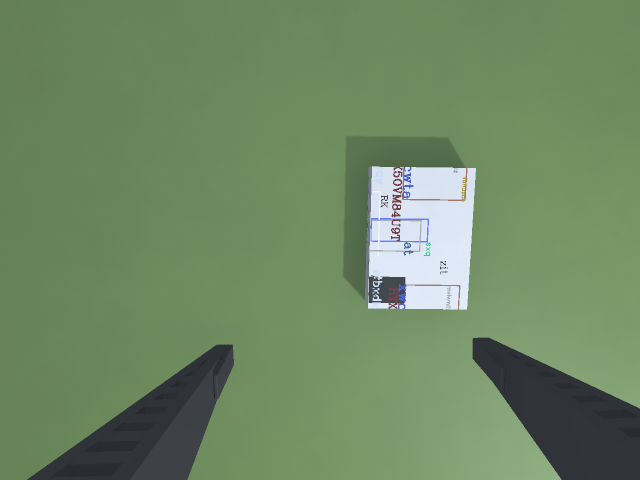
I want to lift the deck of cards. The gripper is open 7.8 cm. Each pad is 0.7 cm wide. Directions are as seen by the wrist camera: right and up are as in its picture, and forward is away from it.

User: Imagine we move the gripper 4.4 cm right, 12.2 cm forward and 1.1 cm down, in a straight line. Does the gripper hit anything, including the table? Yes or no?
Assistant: No

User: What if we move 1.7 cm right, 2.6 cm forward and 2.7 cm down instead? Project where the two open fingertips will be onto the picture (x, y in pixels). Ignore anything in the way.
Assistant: [291, 406] and [493, 401]

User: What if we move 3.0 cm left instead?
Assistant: [142, 354] and [381, 348]

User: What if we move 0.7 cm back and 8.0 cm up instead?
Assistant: [229, 102] and [480, 96]

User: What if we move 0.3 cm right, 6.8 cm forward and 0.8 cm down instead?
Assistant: [267, 334] and [429, 329]

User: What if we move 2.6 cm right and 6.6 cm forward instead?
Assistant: [316, 318] and [479, 314]

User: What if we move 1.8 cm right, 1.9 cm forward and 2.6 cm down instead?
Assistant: [291, 411] and [502, 406]

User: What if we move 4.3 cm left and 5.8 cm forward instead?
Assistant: [164, 321] and [334, 317]

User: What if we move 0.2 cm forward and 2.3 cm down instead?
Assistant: [234, 420] and [470, 414]
